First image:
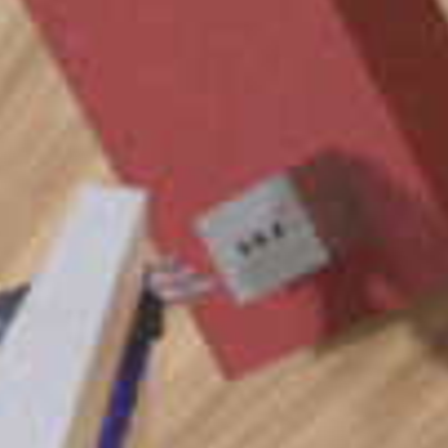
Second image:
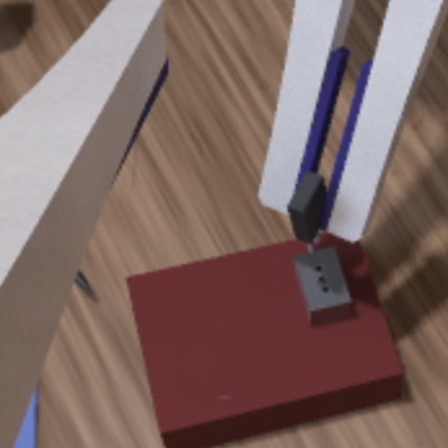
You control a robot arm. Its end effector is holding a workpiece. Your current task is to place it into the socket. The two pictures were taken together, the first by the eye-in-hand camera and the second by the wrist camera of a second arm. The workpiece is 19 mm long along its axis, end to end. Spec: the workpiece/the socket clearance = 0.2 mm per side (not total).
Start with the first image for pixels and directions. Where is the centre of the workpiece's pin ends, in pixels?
[193, 273]
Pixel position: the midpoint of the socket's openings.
[259, 240]
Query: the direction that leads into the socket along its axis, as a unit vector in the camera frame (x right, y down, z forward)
[0.57, -0.38, 0.73]
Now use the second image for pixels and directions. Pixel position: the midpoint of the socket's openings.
[322, 278]
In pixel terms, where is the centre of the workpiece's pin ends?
[317, 240]
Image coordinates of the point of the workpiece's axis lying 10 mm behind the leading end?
[311, 215]
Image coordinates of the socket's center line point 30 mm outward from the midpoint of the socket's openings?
[317, 196]
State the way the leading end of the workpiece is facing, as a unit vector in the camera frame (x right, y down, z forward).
[0.03, 0.42, 0.91]
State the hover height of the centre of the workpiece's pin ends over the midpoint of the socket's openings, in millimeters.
10.6
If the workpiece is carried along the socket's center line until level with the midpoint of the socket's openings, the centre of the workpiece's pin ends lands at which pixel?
[318, 268]
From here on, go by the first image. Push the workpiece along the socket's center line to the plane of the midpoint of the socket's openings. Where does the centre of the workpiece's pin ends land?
[277, 229]
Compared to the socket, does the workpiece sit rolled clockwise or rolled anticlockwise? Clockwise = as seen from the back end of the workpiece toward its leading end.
clockwise
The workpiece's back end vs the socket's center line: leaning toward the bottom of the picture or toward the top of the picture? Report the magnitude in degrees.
5 degrees up
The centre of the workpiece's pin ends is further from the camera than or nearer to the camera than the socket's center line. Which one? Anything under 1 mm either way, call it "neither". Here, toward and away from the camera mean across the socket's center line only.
nearer
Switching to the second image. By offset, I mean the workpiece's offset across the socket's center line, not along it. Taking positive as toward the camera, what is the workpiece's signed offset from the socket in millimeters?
-2.6 mm
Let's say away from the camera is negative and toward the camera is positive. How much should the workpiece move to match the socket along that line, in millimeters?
+2.6 mm
